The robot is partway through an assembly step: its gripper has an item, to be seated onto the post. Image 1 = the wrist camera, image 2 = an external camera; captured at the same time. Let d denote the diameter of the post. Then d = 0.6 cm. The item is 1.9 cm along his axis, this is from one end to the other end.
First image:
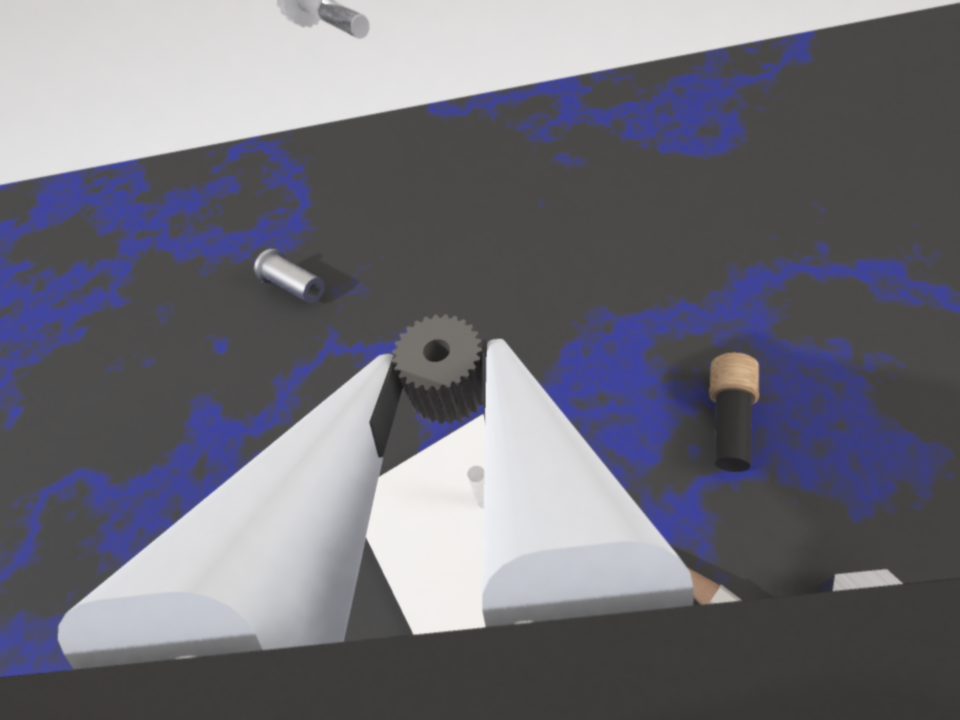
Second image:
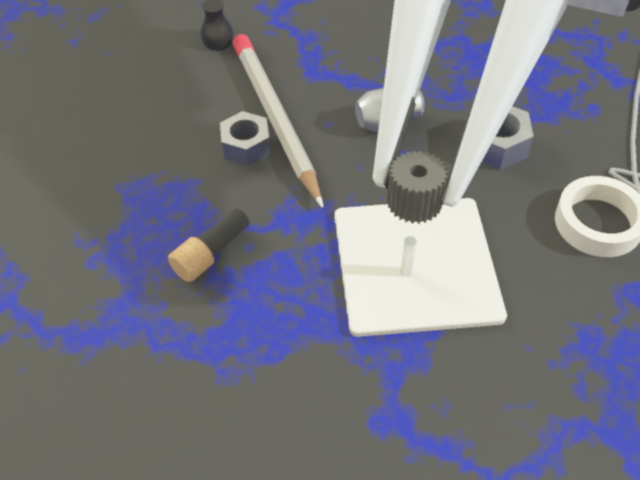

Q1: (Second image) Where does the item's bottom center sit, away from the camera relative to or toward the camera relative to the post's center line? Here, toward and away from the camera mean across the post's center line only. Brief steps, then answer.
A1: The second image: bottom at [414, 203], post at [410, 240]
The first image: bottom at [449, 387], post at [476, 473]
Let g be the gap along the axis, d the offset away from the second image's camera, and s the offset to the right in the second image
s ≈ -0.3 mm
In the second image it looks 15.7 mm out along the axis: 0.62 g + 0.79 d = 15.7
In the first image it looks 24.9 mm out along the axis: 0.41 g - 0.91 d + 0.02 s = 24.9
Solving: g = 38.2 mm, d = -10.1 mm
=> Toward
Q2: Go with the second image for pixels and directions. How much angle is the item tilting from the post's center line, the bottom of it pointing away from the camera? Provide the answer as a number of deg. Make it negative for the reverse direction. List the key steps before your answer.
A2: Bottom at [414, 203]
10 mm back along its center line: [416, 186]
If it were straight, that would be at [416, 187]
The difference has a component of 0.5 px away from the camera
At about 1.84 px/mm, that's 0.5 / 1.84 = 0.3 mm
Its tail end leans asin(0.3 / 10) = 2° that way, so its bottom points toward the camera
=> -2
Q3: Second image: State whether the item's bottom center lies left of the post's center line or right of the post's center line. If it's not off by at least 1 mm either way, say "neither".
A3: neither
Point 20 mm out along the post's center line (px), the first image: [467, 446]
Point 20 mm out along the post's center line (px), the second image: [413, 213]
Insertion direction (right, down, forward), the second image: [0.01, 0.61, 0.79]
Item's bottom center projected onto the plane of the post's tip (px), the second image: [407, 257]
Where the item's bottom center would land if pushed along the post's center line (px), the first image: [468, 447]
